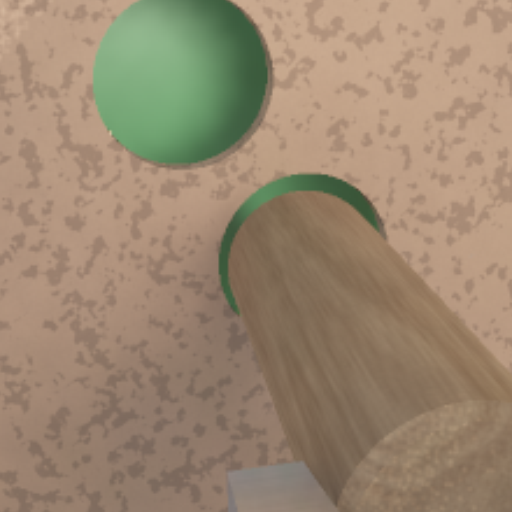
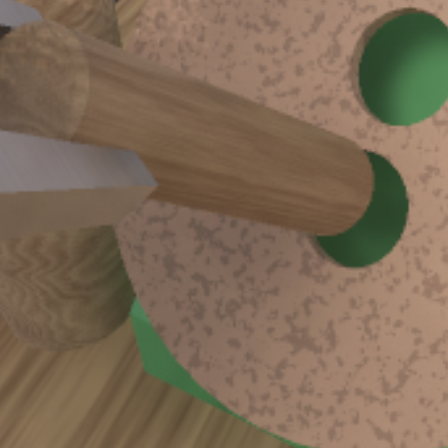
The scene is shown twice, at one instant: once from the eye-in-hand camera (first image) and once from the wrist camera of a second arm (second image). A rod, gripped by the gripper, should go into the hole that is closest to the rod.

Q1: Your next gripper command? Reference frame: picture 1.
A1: Tilt the rod's rear end 4 deg right, pivoting on its leading end. Shift the rod 3.4 mm right and 2.5 mm down in the image. Then guide it straight in.
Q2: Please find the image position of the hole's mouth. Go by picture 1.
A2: [304, 259]
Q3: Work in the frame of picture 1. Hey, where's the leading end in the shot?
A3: [302, 263]
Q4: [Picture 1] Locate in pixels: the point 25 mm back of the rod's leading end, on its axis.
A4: [331, 310]
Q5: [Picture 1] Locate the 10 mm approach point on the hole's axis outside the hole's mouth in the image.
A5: [319, 275]
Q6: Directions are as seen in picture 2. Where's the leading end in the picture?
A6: [331, 186]
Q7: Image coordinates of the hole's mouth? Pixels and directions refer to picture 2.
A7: [353, 208]
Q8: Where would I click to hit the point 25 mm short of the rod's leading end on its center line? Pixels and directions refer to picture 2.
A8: [270, 167]
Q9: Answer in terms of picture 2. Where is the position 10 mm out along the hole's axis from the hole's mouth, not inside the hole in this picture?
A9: [334, 205]
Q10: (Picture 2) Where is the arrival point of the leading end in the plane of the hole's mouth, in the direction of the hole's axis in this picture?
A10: [354, 190]
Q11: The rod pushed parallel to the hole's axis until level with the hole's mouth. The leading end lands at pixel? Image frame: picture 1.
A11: [285, 245]
